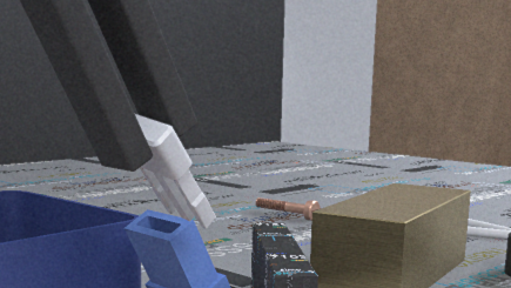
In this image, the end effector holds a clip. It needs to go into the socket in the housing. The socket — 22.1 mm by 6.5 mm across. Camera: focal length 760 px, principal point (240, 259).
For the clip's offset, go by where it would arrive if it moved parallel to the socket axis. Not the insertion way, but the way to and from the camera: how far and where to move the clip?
24 mm farther from the camera

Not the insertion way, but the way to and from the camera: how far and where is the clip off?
24 mm too close to the camera

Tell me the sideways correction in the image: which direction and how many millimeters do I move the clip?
Left, 13 mm

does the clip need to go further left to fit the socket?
yes

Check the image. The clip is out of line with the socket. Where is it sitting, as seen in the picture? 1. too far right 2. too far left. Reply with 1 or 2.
1

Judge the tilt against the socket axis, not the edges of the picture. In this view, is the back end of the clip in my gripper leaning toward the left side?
Yes

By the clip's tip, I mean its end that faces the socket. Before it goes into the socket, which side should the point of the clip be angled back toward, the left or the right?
It should be angled back toward the left.

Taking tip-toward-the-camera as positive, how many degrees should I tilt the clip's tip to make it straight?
15 degrees
